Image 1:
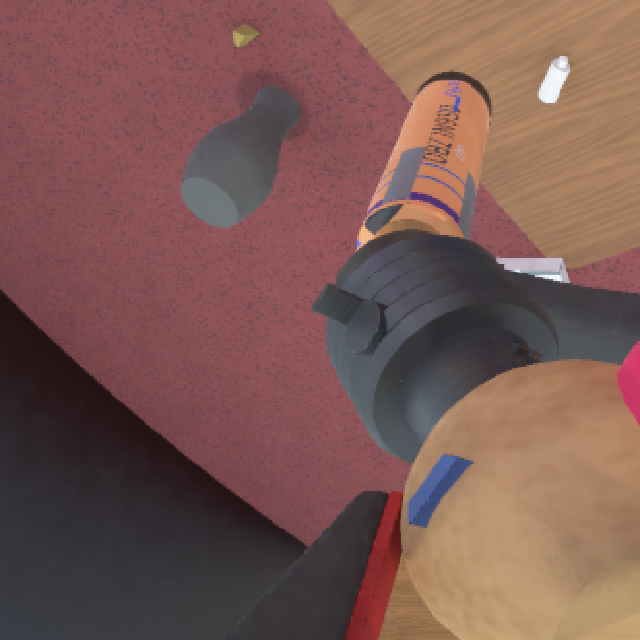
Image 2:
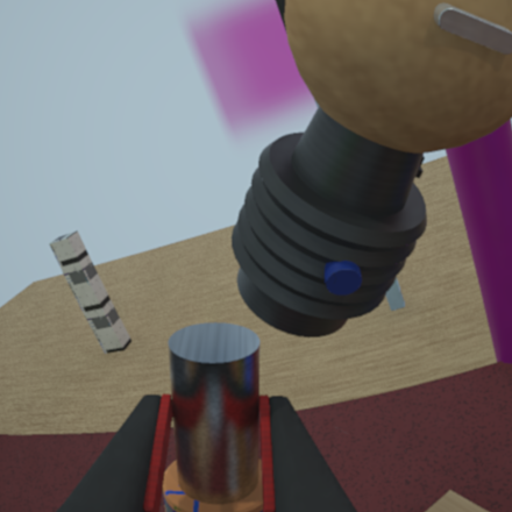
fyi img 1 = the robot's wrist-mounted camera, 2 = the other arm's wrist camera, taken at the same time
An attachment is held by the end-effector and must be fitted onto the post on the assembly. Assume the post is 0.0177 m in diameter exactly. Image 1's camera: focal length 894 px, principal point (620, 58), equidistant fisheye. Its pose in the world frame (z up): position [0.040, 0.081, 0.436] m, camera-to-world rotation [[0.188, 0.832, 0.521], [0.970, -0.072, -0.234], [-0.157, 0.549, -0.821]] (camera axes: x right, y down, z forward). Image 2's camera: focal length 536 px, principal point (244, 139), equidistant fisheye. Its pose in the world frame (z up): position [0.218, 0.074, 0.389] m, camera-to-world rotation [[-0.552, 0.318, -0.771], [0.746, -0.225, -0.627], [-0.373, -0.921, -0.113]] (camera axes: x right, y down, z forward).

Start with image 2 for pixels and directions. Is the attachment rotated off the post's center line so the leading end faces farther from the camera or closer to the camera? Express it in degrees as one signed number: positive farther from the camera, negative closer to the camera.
23
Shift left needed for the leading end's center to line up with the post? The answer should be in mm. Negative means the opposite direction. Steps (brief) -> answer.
Leading end at (294, 292), post at (213, 341)
Gap along the axis ≈ 7.5 mm
Pushed straight on, it lands at (293, 325)
Its miss has a component of 79.6 px right
Scale that way ≈ 5.04 px/mm
Offset = 79.6 / 5.04 = 15.8 mm
Answer: 15.8
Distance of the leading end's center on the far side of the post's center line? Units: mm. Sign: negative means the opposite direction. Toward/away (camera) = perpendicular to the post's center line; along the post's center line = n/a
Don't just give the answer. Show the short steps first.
Image 2: leading end at (294, 292), post at (213, 341)
Image 1: leading end at (399, 292), post at (385, 346)
Let g be the gap along the axis, d the offset away from image 2's camera, and s the offset to the right in image 2
s ≈ 15.8 mm
In image 2 it looks 9.3 mm out along the axis: 0.89 g + 0.44 d - 0.04 s = 9.3
In image 1 it looks 0.0 mm across the axis (right is positive): -0.91 d + 0.42 s = 0.0
Solving: g = 7.6 mm, d = 7.3 mm
Answer: 7.3
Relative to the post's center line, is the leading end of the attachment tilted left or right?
left
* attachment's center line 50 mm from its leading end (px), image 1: (539, 481)
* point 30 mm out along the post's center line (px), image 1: (357, 451)
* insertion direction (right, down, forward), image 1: [-0.08, -0.28, 0.96]
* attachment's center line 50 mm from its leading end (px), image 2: (398, 67)
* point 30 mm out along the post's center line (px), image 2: (211, 189)
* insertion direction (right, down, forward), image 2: [0.00, 1.00, 0.09]
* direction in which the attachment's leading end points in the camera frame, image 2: [-0.29, 0.84, 0.45]
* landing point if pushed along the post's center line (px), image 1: (405, 270)
